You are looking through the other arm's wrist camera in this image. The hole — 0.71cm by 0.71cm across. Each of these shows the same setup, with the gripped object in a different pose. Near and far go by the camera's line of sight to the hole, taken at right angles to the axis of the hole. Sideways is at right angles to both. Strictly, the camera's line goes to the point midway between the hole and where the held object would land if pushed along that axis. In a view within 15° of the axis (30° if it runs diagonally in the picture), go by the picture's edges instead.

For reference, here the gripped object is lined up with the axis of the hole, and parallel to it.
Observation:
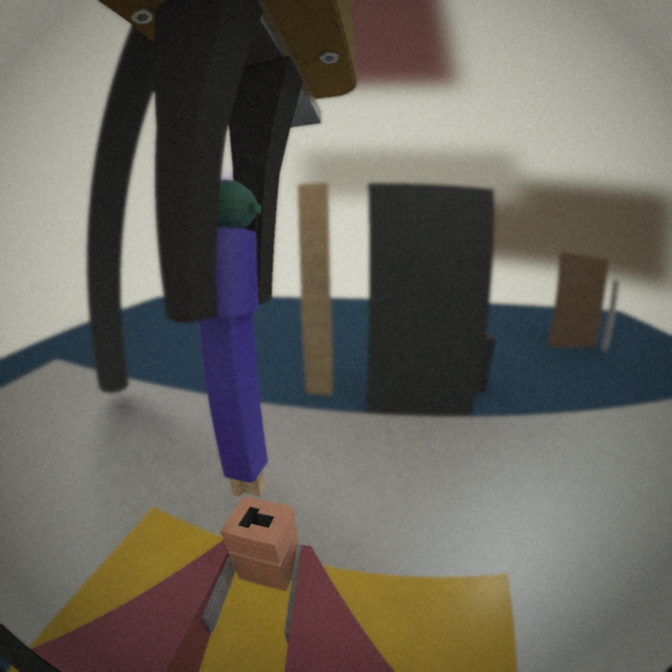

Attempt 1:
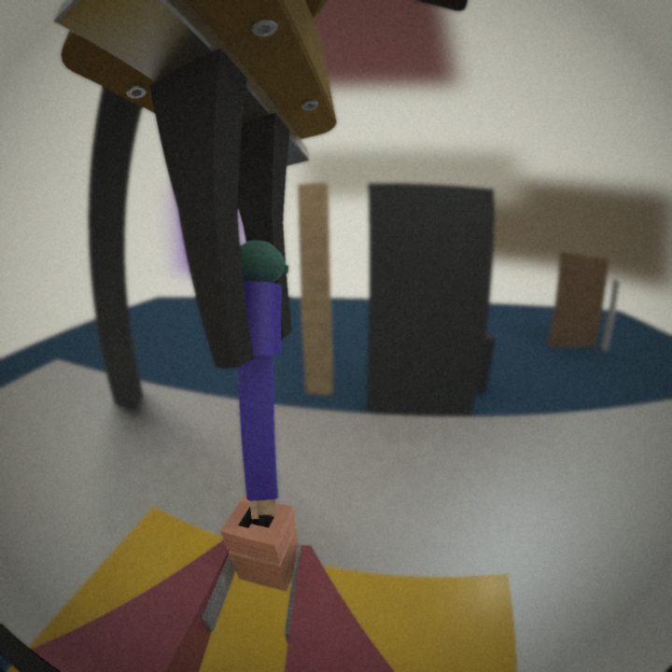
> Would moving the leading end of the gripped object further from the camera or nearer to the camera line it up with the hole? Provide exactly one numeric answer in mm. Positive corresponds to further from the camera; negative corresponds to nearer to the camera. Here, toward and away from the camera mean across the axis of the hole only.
-2
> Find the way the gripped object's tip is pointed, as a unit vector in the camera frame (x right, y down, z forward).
[-0.01, 1.00, -0.01]

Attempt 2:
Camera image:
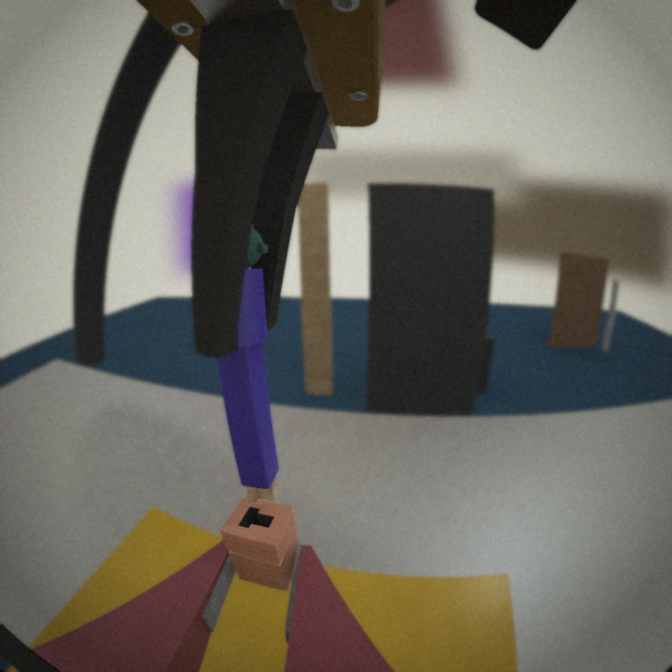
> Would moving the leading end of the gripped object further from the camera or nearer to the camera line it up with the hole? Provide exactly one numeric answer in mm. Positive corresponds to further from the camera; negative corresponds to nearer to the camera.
-5
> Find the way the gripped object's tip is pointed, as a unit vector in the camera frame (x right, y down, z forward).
[0.05, 0.99, 0.15]

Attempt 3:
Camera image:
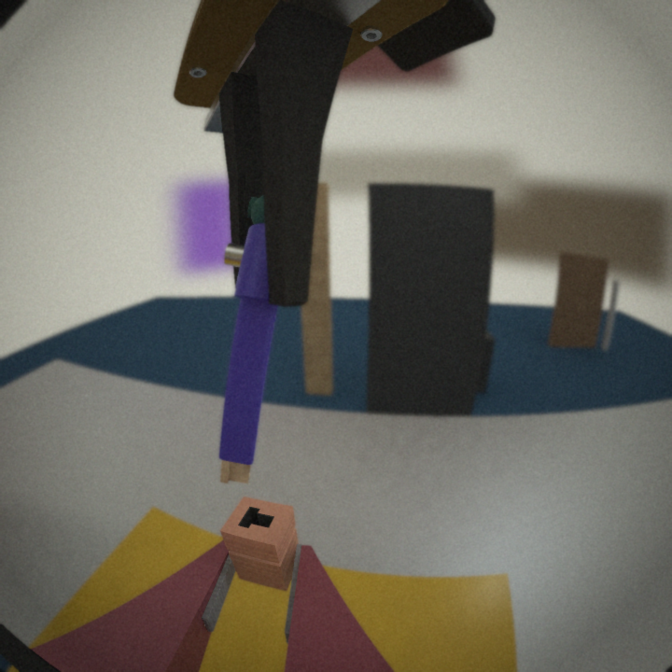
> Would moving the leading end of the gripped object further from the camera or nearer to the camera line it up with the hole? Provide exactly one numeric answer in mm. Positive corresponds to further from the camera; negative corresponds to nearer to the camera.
-2
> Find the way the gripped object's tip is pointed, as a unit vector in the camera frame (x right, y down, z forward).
[-0.18, 0.98, -0.04]

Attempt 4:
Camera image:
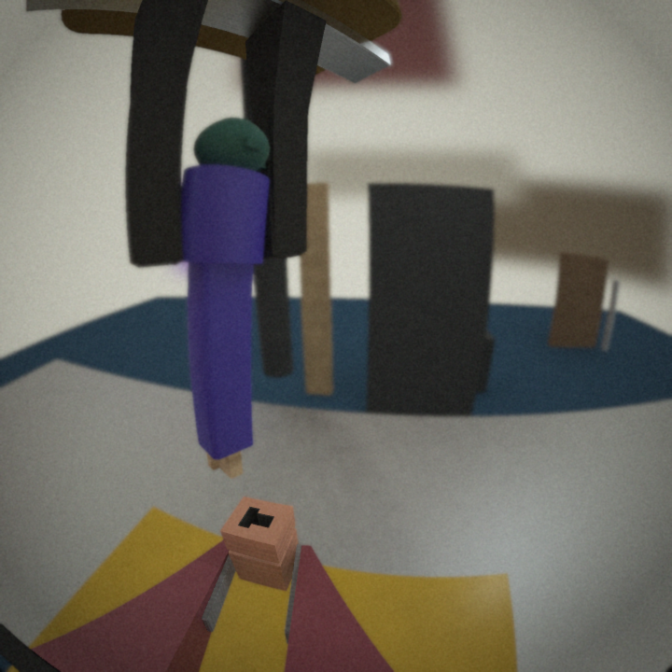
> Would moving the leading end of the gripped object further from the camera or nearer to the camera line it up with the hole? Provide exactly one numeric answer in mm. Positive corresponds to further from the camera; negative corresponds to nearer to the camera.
3
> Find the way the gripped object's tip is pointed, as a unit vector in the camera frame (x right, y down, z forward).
[-0.08, 0.98, 0.20]

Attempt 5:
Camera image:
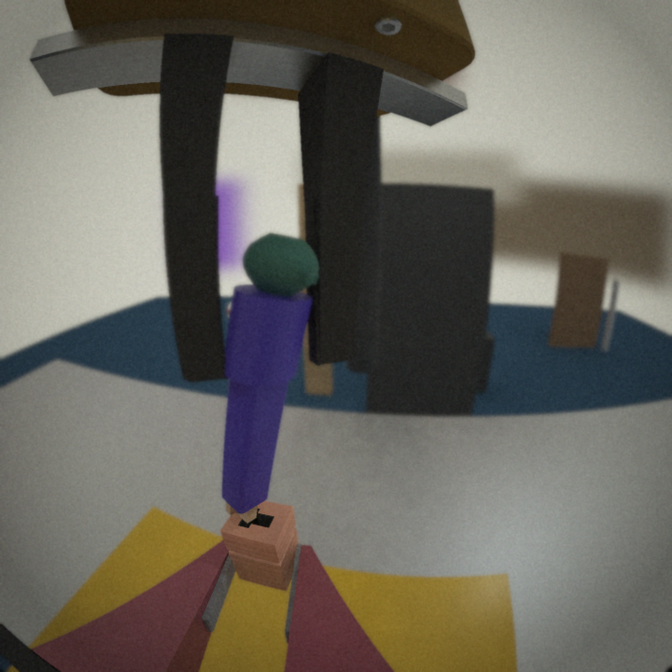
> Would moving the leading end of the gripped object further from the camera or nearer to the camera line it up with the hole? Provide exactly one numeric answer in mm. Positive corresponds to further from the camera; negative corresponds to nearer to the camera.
-2
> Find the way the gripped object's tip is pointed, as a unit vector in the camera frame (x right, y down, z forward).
[-0.23, 0.95, 0.21]

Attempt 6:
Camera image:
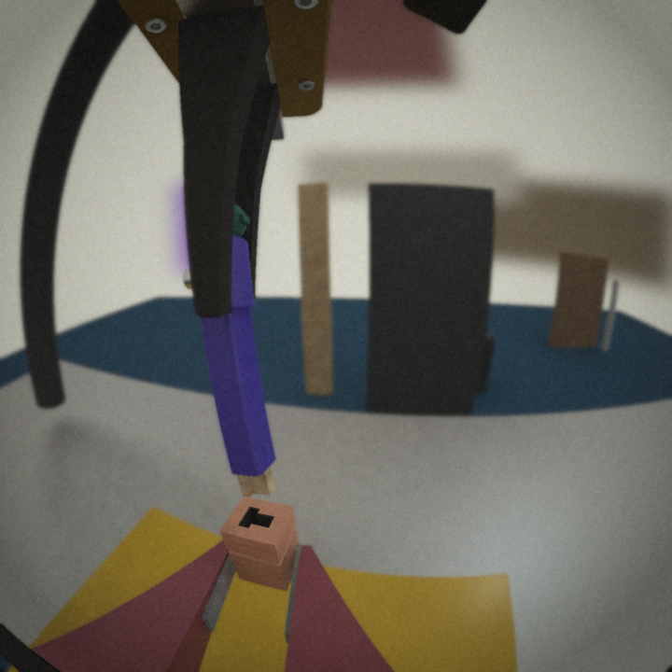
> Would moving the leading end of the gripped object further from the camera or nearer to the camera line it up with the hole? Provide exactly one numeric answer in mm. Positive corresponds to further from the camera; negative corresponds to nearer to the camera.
1
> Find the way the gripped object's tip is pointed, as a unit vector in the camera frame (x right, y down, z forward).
[0.14, 0.99, -0.01]

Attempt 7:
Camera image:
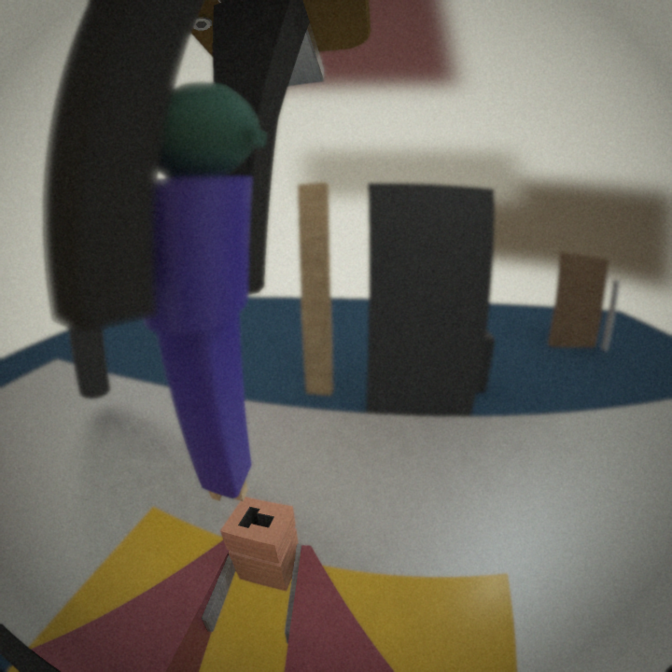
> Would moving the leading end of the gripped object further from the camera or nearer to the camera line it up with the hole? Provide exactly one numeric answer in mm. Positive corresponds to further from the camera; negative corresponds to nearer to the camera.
6
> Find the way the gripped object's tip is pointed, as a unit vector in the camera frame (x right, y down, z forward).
[-0.11, 0.89, 0.45]
